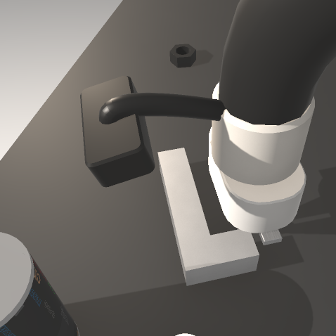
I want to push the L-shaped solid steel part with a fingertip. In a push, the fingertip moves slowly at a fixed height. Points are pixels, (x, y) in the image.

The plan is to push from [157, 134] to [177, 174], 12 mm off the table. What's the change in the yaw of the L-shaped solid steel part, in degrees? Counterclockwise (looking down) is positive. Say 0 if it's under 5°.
0

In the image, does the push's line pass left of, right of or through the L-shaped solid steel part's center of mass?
Through it
